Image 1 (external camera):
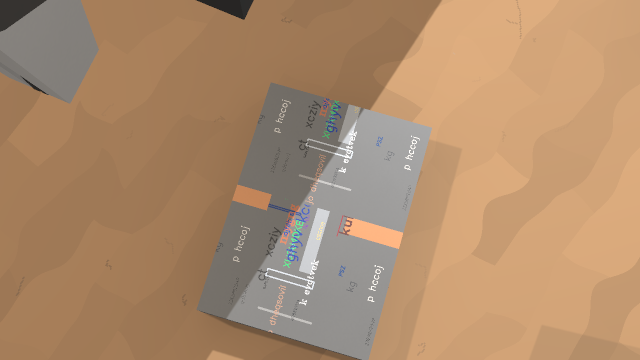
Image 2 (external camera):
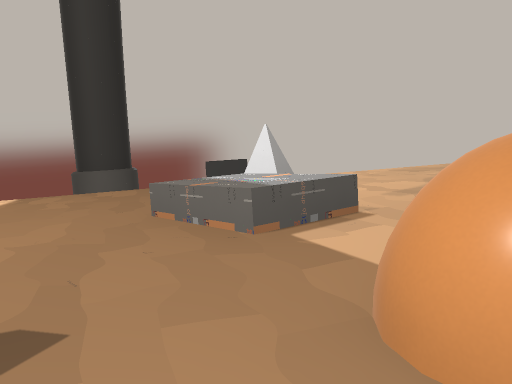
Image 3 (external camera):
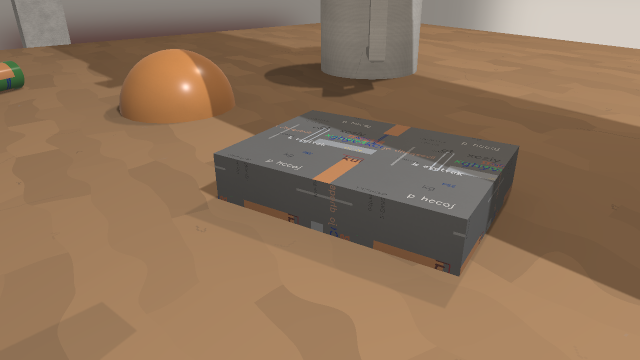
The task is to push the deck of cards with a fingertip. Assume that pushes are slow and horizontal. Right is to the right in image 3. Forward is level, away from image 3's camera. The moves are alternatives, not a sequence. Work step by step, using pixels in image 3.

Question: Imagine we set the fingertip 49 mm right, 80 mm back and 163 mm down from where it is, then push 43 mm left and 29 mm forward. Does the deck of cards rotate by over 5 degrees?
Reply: Center of mass: (367, 172)
Path: (577, 202) to (430, 168)
Looking along the push, its line passes 14 mm right of the center of mass.
Pushing on the right turns it counterclockwise.
Answer: Yes.

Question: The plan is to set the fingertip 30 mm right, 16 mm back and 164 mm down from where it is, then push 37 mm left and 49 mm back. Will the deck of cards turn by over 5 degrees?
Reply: Center of mass: (367, 172)
Path: (464, 140) to (399, 186)
Looking along the push, its line passes 17 mm left of the center of mass.
Pushing on the left turns it clockwise.
Answer: Yes.

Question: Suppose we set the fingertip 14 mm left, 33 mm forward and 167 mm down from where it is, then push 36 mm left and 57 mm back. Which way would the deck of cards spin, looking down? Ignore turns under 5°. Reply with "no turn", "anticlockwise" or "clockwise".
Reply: Center of mass: (367, 172)
Path: (361, 116) to (290, 154)
Looking along the push, its line passes 41 mm right of the center of mass.
Pushing on the right turns it counterclockwise.
Answer: anticlockwise
